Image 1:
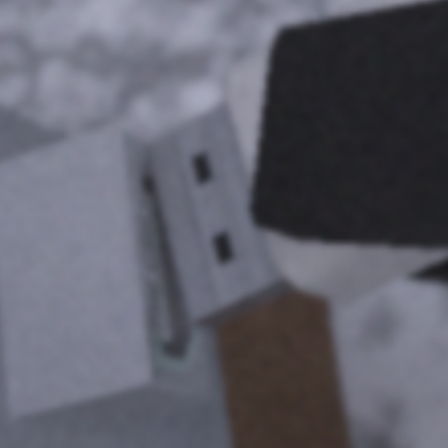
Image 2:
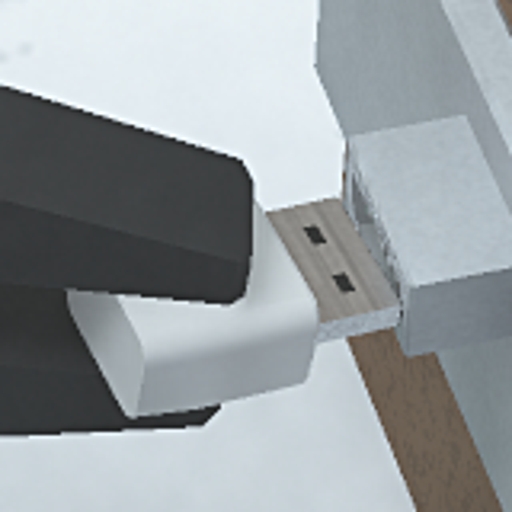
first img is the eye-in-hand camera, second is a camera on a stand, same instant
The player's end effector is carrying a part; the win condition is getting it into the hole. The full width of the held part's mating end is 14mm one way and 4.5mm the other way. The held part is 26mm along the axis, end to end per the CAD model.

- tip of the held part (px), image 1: (183,238)
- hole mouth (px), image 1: (167,263)
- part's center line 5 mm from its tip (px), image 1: (238,209)
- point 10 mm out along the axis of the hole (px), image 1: (292,227)
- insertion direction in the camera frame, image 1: [-0.88, 0.28, 0.39]
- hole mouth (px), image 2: (375,246)
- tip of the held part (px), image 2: (367,266)
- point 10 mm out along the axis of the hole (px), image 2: (269,266)
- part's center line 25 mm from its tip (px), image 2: (115,323)
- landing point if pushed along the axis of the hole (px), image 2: (380,264)
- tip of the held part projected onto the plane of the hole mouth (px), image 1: (168,242)

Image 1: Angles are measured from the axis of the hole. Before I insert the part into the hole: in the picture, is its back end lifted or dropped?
Lifted

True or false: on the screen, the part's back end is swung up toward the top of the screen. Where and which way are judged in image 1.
True

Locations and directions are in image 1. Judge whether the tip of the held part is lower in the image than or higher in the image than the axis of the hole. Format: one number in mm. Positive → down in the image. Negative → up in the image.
-1.4

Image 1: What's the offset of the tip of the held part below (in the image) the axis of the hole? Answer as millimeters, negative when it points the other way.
-1.4

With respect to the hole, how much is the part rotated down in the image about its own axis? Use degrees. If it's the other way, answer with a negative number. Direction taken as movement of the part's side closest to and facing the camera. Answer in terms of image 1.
0

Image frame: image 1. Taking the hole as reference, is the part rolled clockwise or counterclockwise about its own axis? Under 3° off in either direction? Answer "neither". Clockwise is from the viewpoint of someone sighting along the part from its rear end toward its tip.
neither

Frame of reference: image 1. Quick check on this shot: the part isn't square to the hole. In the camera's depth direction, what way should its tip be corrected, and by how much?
Toward the camera, 3°

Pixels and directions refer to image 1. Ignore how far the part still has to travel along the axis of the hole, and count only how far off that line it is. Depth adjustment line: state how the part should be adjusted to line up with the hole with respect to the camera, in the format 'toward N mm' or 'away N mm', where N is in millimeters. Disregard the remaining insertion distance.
toward 1.1 mm

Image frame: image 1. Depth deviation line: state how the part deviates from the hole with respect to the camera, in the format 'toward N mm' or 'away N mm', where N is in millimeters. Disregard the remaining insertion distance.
away 1.1 mm
